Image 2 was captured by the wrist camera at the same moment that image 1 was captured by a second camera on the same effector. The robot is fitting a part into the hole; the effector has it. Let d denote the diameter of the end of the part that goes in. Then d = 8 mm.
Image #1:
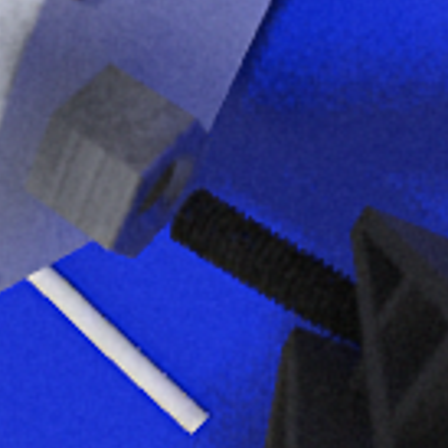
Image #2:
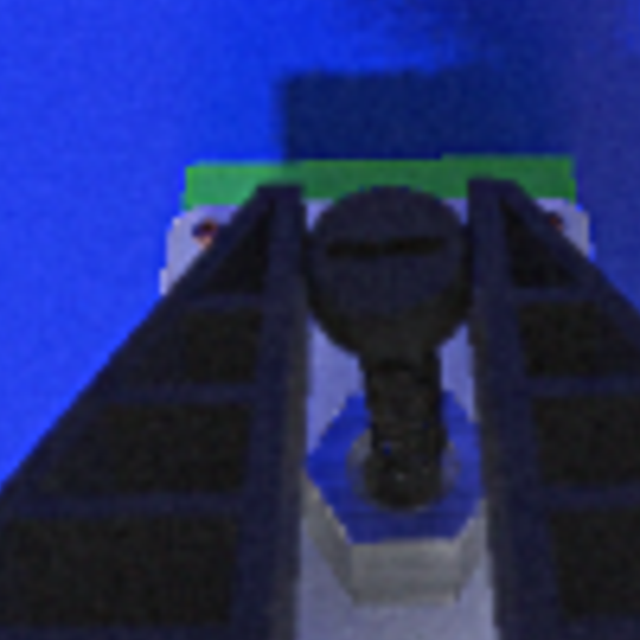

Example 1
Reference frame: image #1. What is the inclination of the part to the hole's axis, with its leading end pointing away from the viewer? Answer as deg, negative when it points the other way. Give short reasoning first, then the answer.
If it were straight, the part would be seen about 75° from end-on
It's seen about 72° from end-on
Its tail end leans 75 - 72 = 3° toward the viewer, so its leading end points away from the viewer
So: +3
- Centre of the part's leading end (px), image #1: [186, 213]
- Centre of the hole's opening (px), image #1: [165, 193]
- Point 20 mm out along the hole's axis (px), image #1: [297, 280]
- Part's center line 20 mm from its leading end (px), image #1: [321, 295]
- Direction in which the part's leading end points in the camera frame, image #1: [-0.83, -0.46, 0.32]
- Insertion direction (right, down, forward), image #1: [-0.82, -0.51, 0.27]
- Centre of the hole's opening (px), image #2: [402, 465]
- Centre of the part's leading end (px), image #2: [410, 445]
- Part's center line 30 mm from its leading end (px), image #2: [389, 282]
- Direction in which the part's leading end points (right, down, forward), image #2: [0.11, 0.52, 0.85]
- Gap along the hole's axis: 3.6 mm
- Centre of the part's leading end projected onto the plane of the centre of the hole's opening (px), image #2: [410, 462]
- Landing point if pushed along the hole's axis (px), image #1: [164, 197]
